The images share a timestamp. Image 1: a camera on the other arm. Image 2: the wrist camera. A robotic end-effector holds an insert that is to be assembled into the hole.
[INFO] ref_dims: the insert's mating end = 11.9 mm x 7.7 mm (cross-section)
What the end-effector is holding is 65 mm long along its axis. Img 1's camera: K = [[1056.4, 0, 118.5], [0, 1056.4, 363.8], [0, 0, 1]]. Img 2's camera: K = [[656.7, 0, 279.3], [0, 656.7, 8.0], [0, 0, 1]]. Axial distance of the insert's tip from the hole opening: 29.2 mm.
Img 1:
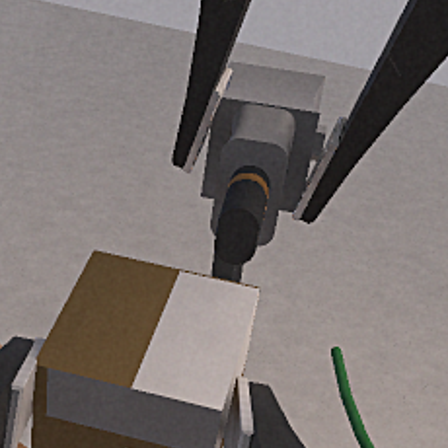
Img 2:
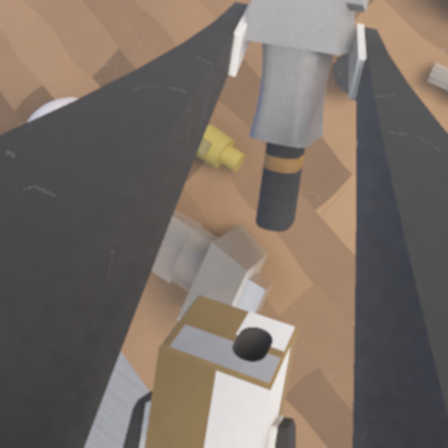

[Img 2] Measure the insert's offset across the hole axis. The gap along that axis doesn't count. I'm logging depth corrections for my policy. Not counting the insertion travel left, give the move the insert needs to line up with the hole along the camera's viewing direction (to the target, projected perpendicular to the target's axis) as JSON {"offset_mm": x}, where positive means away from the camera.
{"offset_mm": -1.7}
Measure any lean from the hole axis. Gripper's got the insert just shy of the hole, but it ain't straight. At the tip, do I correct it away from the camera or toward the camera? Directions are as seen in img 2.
Away
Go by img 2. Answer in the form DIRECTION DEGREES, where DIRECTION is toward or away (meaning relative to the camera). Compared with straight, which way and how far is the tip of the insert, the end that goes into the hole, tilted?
toward 9
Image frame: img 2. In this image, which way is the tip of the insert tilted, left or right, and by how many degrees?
Right, 2 degrees
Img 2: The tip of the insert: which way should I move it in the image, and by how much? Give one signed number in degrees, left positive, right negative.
2°
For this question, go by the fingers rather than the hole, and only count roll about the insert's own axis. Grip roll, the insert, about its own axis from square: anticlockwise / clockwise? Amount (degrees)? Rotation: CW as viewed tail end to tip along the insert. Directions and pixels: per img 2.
14° clockwise
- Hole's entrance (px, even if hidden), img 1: [202, 327]
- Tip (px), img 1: [236, 237]
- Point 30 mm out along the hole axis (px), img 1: [239, 226]
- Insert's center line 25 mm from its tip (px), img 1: [250, 183]
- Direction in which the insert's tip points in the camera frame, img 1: [-0.21, 0.52, -0.83]
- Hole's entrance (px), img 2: [253, 343]
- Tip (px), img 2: [275, 223]
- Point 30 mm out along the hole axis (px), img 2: [273, 223]
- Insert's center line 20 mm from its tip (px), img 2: [287, 134]
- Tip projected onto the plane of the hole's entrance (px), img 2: [255, 338]
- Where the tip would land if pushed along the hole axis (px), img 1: [200, 335]
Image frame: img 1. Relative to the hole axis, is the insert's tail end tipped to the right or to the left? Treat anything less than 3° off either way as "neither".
neither
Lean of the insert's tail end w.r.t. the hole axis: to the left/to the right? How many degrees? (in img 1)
2° left
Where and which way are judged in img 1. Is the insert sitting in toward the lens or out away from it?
out
